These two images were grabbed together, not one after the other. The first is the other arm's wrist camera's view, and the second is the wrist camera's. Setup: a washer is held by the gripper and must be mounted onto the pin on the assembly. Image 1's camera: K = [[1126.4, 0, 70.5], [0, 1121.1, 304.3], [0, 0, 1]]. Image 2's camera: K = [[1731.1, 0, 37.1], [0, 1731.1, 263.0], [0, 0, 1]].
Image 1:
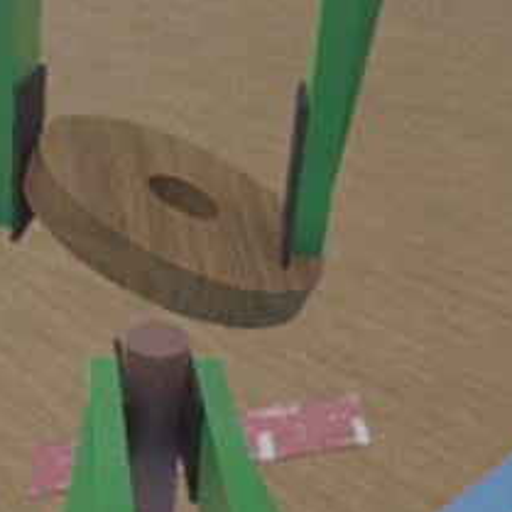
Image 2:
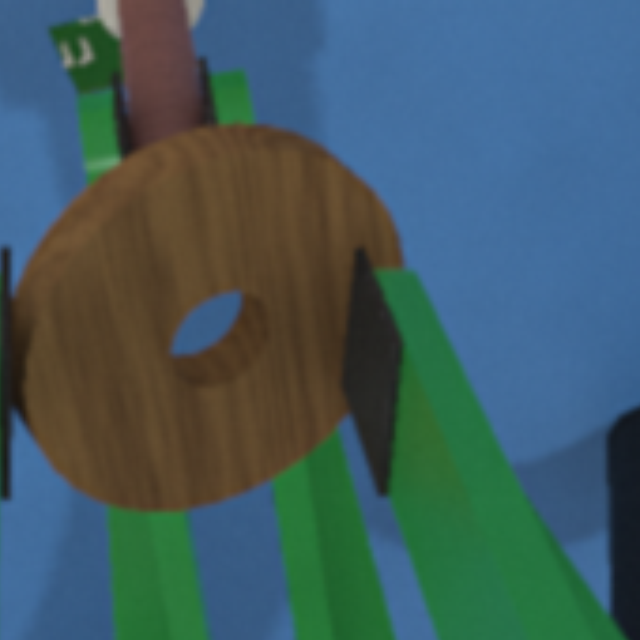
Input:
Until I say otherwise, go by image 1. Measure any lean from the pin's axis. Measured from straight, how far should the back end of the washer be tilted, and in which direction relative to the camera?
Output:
3°, toward the camera
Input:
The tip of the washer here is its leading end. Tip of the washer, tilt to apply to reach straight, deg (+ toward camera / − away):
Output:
-3°
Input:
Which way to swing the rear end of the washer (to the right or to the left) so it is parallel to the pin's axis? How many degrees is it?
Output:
22° left
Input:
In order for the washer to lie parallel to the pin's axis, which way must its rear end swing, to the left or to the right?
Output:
left
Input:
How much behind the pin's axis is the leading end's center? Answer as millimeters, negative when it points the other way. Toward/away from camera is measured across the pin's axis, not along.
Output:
+0.6
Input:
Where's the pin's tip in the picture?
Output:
[157, 338]
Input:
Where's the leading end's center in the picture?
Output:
[164, 233]
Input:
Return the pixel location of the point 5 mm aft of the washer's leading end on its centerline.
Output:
[182, 200]
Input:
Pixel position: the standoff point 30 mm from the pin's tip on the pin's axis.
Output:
[173, 123]
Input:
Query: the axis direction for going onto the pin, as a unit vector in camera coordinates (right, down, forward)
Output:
[-0.02, 0.85, 0.53]
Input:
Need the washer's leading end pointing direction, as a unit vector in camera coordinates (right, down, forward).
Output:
[-0.39, 0.79, 0.48]
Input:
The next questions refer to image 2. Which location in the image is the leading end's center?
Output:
[193, 309]
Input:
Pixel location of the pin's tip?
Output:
[181, 219]
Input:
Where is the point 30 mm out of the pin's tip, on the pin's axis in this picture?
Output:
[209, 421]
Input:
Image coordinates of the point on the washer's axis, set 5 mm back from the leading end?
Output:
[218, 337]
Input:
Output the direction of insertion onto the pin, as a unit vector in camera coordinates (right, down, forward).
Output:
[-0.01, -0.59, 0.81]
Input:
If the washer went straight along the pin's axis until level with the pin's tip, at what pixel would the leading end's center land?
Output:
[180, 214]
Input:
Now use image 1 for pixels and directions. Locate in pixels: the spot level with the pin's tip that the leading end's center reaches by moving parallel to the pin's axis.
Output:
[157, 336]
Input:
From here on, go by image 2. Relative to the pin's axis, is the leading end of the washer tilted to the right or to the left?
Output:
left
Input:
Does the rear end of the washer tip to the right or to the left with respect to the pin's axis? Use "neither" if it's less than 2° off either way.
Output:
right
